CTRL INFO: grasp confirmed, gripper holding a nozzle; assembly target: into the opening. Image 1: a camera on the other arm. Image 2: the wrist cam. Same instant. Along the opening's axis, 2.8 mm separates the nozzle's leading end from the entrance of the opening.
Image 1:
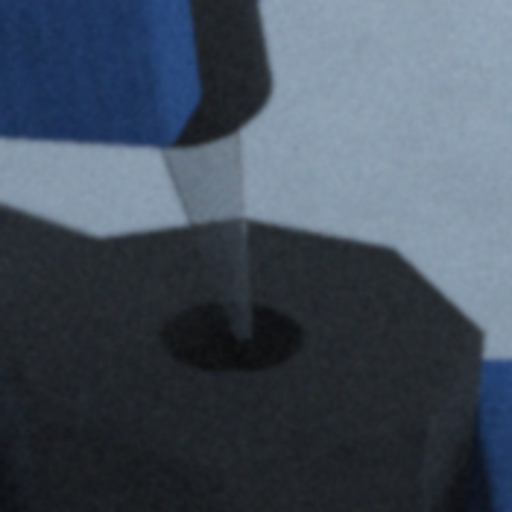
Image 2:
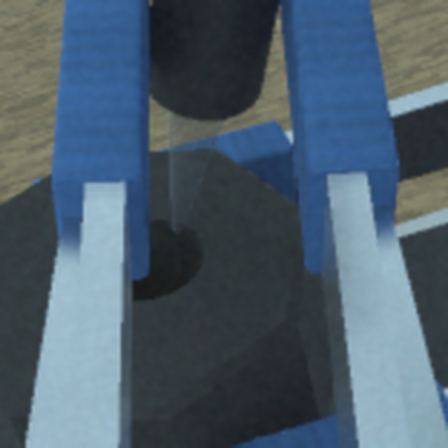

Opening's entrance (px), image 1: [231, 335]
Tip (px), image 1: [242, 333]
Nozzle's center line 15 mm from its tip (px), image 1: [216, 213]
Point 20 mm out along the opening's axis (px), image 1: [234, 146]
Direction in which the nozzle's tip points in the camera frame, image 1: [0.17, 0.80, 0.57]
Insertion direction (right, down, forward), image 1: [-0.01, 0.94, 0.35]
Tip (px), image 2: [176, 228]
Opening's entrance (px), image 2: [148, 259]
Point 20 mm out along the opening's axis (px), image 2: [114, 149]
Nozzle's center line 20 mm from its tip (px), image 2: [194, 123]
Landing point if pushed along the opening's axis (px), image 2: [181, 242]
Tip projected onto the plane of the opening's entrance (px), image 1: [242, 359]
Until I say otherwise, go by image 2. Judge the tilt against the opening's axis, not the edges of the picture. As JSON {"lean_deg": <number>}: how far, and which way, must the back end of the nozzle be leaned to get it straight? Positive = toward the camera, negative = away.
{"lean_deg": -9.1}
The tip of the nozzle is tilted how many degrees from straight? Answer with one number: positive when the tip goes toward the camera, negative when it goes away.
-9.1°
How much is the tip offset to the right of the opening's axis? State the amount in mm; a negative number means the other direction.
4.6
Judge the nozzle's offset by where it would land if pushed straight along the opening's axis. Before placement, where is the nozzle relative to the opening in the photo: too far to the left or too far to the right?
It's too far to the right.
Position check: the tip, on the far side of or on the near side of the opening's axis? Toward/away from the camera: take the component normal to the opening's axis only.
Far side
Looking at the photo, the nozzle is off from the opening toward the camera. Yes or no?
No
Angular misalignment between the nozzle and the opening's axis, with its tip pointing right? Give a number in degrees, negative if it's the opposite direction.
-15.7
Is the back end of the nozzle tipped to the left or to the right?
right
